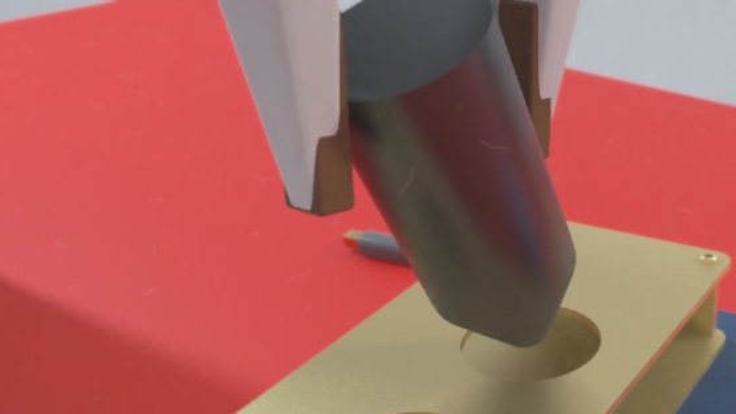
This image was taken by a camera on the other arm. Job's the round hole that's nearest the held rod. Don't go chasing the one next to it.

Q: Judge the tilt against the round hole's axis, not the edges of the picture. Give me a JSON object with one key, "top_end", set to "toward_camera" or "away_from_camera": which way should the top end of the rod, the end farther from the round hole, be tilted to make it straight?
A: {"top_end": "away_from_camera"}

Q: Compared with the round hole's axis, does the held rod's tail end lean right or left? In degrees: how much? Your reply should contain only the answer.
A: Left, 12.9°

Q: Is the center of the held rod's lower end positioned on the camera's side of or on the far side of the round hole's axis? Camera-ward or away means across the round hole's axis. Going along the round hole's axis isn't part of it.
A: Camera's side
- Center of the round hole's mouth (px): [531, 340]
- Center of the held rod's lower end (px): [527, 328]
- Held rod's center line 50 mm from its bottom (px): [446, 148]
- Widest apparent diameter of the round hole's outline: 141 px
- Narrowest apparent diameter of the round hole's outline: 76 px
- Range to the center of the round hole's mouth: 19.3 cm
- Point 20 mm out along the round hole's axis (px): [523, 260]
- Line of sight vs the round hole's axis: 57.4°
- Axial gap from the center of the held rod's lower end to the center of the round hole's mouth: 4.1 mm
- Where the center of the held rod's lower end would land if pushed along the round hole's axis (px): [529, 343]
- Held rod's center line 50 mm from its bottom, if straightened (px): [506, 100]
